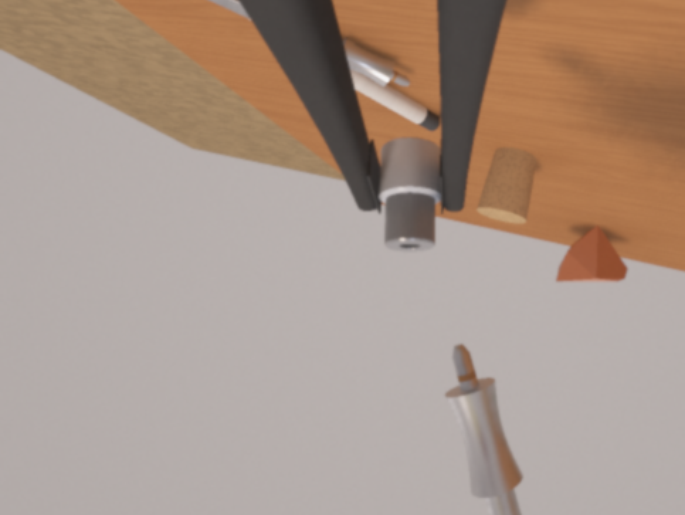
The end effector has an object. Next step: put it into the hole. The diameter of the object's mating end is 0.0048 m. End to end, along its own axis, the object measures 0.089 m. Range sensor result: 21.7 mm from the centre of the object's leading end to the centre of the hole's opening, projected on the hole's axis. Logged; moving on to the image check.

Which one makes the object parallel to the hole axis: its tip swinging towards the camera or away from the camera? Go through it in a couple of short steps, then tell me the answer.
If it were straight, the object would be seen about 88° from end-on
It's seen about 98° from end-on
Its tail end leans 98 - 88 = 10° away from the camera, so its tip points towards the camera
Answer: Away
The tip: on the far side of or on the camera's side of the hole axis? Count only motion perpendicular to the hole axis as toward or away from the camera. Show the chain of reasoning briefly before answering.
Tip at x=458, y=345, hole at x=409, y=246
Gap along the axis ≈ 21.7 mm
Pushed straight in, it lands at x=456, y=260
Its miss has a component of 14.3 px away from the camera
Scale that way ≈ 0.87 px/mm
Offset = 14.3 / 0.87 = 16.4 mm
Answer: Far side
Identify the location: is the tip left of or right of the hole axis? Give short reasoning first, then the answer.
Tip at x=458, y=345, hole at x=409, y=246
Gap along the axis ≈ 21.7 mm
Pushed straight in, it lands at x=456, y=260
Its miss has a component of 46.0 px right
Scale that way ≈ 3.95 px/mm
Offset = 46.0 / 3.95 = 11.6 mm
Answer: Right
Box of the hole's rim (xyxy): [399, 243, 420, 248]
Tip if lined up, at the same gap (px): x=408, y=343
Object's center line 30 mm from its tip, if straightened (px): x=461, y=482
